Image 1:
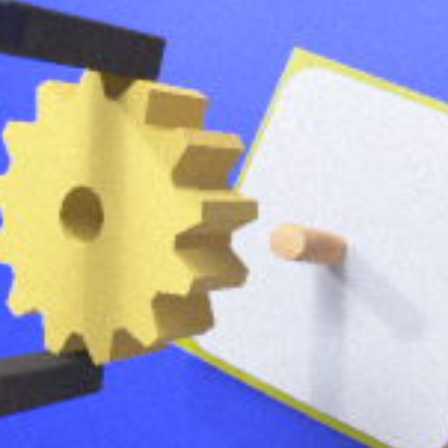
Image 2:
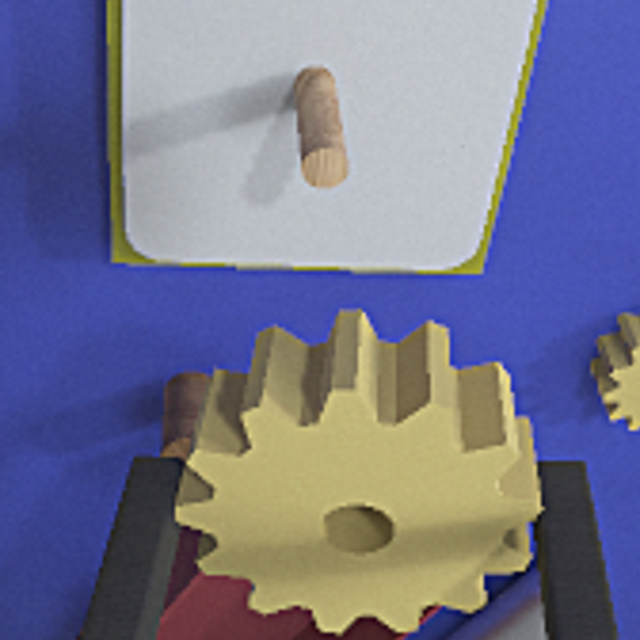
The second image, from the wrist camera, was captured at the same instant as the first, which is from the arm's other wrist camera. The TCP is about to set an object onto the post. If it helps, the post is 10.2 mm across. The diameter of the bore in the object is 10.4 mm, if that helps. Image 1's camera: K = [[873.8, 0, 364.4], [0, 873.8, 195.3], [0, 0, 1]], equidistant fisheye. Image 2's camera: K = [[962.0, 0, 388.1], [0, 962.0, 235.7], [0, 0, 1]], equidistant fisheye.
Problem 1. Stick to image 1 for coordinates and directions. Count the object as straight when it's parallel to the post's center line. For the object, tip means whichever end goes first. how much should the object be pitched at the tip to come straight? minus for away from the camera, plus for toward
-7.1°
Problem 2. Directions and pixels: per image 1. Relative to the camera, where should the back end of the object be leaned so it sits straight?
Toward the camera
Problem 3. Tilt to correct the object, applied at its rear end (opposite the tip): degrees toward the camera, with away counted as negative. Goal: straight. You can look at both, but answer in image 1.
7.1°
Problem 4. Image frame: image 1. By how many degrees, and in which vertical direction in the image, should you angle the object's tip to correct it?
7.3° down
